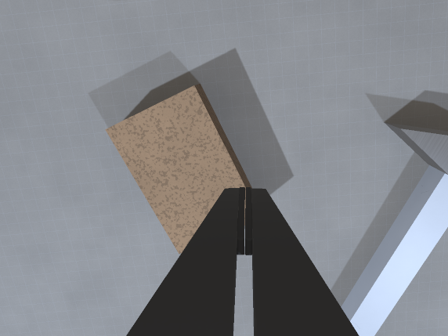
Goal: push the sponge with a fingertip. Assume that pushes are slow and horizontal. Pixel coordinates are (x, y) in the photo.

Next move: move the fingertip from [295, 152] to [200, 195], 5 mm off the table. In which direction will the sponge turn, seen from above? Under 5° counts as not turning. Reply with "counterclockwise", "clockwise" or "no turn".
clockwise
